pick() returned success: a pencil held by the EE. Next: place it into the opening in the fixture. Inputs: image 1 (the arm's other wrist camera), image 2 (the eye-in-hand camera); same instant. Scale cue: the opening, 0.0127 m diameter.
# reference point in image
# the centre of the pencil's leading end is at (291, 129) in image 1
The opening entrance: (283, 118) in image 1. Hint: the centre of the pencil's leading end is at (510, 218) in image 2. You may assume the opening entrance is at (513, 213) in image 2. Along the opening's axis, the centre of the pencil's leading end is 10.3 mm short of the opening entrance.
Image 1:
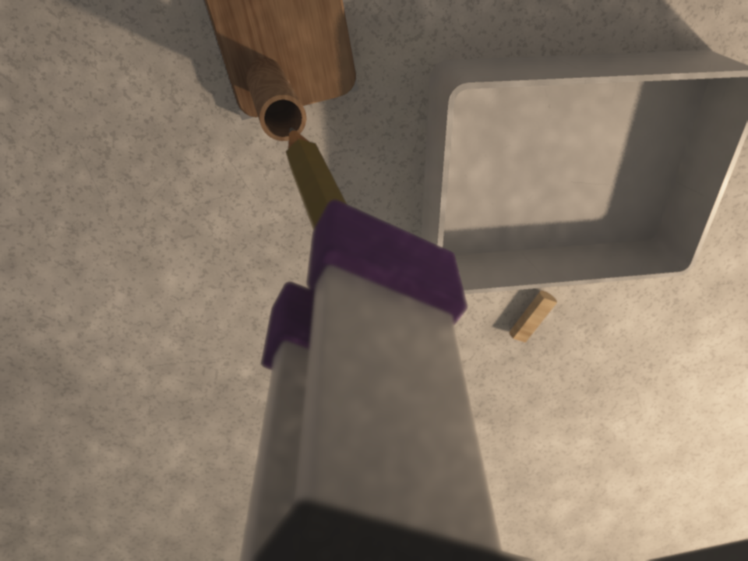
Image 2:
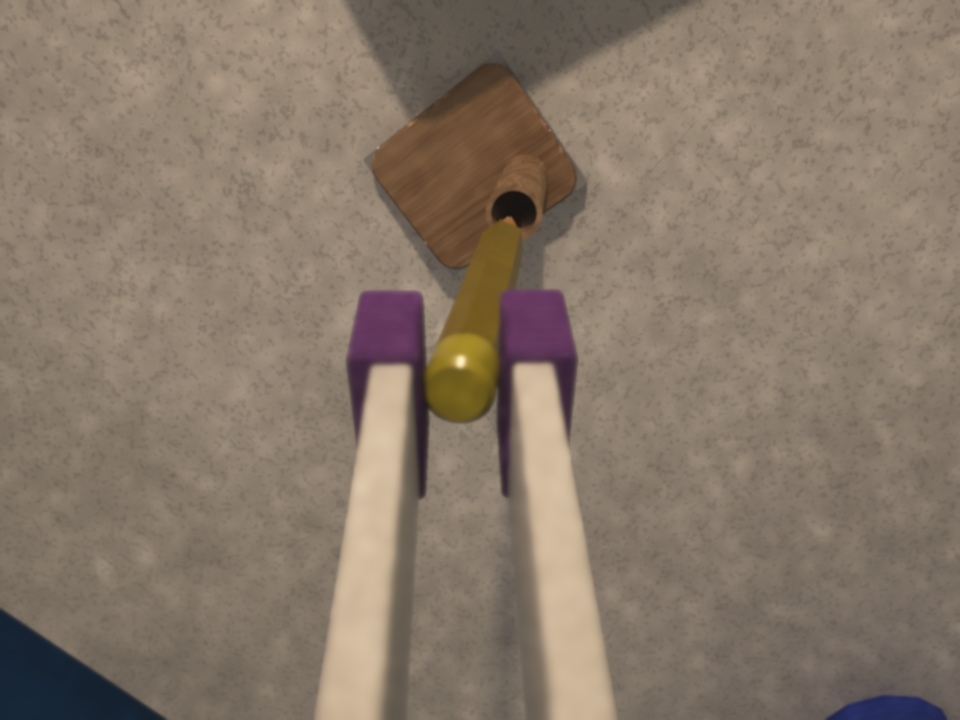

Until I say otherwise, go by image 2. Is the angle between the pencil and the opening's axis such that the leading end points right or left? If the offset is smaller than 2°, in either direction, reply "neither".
neither
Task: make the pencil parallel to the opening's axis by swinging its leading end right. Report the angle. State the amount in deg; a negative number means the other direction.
0.3
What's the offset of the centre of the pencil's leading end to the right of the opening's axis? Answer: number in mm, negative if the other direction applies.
-0.3
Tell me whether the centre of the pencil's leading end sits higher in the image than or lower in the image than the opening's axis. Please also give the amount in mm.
1.1 mm higher
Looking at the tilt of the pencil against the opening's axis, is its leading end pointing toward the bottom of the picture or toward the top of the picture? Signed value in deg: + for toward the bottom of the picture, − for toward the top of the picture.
0.0
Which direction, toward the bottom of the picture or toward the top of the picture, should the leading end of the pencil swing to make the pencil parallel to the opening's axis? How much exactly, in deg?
0.0°
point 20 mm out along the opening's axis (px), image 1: (292, 139)
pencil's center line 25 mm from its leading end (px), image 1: (304, 158)
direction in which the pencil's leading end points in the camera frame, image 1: [-0.26, -0.55, 0.79]
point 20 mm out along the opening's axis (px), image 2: (508, 231)
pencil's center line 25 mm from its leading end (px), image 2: (502, 243)
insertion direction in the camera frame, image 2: [0.12, -0.41, 0.90]
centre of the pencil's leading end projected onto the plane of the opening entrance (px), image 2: (513, 209)
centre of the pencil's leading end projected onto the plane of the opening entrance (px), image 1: (286, 119)
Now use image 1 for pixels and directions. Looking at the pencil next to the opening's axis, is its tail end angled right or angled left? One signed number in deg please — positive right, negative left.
-0.2
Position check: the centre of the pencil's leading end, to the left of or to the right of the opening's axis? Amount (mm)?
1.0 mm right
